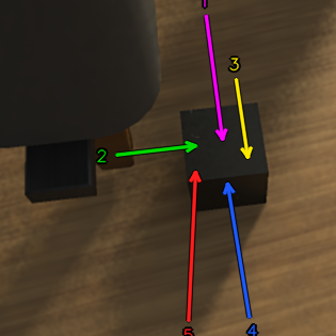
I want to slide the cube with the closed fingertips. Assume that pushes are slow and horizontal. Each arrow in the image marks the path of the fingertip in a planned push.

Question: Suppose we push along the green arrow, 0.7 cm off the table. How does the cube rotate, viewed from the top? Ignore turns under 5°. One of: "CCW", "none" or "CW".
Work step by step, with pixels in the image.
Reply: The push goes from (117, 154) to (195, 145).
In the image, it goes mostly right.
The center of mass is at (224, 158). Projected to the push's height, it's at (225, 166).
The push's line passes above the center of mass.
Pushing right, above the center of mass, turns it clockwise.
Answer: CW
